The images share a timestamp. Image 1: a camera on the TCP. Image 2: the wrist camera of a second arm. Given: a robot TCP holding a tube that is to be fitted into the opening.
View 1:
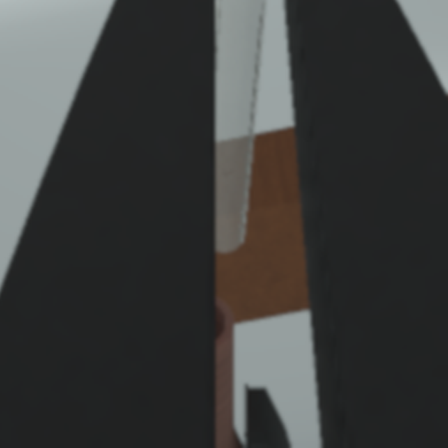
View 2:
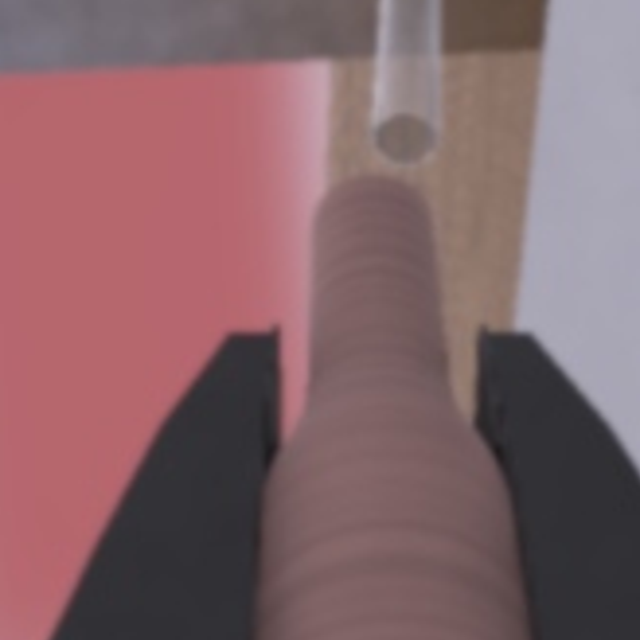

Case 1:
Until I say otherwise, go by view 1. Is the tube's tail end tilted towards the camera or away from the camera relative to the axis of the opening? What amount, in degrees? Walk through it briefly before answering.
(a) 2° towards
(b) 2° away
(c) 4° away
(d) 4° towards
If it were straight, the tube would be seen about 41° from end-on
It's seen about 37° from end-on
Its tail end leans 41 - 37 = 4° towards the camera, so its leading end points away from the camera
Answer: d

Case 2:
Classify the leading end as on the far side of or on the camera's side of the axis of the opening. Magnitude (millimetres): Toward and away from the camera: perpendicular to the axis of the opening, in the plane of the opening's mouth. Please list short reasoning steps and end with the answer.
View 1: leading end at [223, 233], opening at [201, 322]
View 2: leading end at [404, 139], opening at [372, 227]
Let g be the gap along the axis, d the offset away from view 1's camera, and s the offset to the right in view 1
s ≈ 4.2 mm
In view 1 it looks 14.4 mm out along the axis: 0.59 g + 0.8 d - 0.01 s = 14.4
In view 2 it looks 9.9 mm out along the axis: 0.48 g - 0.88 d - 0.06 s = 9.9
Solving: g = 23.1 mm, d = 1.0 mm
Answer: far side, 1.0 mm

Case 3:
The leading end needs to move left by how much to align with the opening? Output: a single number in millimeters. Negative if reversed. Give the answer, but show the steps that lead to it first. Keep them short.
Leading end at [223, 233], opening at [201, 322]
Gap along the axis ≈ 23.0 mm
Pushed straight in, it lands at [223, 317]
Its miss has a component of 22.0 px right
Scale that way ≈ 5.2 px/mm
Offset = 22.0 / 5.2 = 4.2 mm
Answer: +4.2

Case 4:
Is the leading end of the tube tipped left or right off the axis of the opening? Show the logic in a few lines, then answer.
Leading end at [223, 233]
50 mm back along its center line: [239, 26]
If it were straight, that would be at [222, 14]
The difference has a component of 16.7 px right
At about 6.32 px/mm, that's 16.7 / 6.32 = 2.6 mm
Its tail end leans asin(2.6 / 50) = 3° that way, so its leading end points left
Answer: left
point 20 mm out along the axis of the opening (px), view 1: [200, 249]
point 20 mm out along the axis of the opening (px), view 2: [368, 143]
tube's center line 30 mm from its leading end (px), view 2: [409, 27]
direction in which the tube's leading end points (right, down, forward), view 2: [-0.05, 0.55, -0.83]
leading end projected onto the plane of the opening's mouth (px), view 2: [413, 235]
